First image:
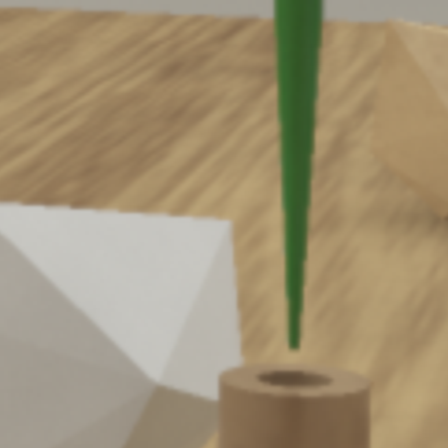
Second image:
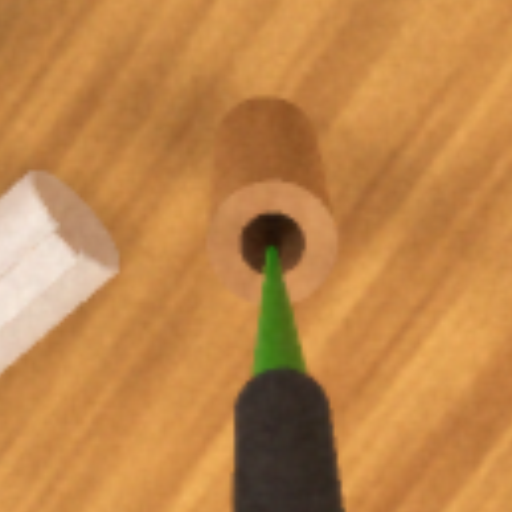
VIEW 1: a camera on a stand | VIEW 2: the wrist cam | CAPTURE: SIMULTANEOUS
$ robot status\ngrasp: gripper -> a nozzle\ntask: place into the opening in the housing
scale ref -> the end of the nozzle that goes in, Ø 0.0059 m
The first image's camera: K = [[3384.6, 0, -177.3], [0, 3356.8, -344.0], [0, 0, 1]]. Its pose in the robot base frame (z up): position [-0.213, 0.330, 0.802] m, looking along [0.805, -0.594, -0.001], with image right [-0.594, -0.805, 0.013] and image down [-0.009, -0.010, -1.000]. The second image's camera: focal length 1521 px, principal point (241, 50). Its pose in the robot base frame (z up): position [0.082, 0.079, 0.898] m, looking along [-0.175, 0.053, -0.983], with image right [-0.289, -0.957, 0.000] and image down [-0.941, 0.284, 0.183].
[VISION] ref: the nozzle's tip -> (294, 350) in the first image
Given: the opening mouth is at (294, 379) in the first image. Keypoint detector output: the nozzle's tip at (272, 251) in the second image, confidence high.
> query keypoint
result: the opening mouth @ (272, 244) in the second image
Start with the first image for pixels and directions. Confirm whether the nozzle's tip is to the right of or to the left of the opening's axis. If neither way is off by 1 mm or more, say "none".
none
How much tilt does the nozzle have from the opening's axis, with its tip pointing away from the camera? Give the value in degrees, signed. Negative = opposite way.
0
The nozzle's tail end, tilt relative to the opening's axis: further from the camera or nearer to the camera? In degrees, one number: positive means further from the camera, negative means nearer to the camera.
0
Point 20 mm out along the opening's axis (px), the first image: (297, 179)
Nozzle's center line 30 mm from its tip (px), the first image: (298, 50)
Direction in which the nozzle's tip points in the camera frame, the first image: [-0.01, 1.00, 0.00]
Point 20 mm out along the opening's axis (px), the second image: (276, 304)
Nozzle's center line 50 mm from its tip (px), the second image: (284, 445)
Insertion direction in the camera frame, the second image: [0.00, -0.18, 0.98]
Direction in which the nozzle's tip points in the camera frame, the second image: [0.00, -0.18, 0.98]
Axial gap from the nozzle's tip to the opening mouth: 2.9 mm
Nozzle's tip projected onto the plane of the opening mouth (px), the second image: (271, 243)
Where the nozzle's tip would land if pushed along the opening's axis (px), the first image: (293, 379)
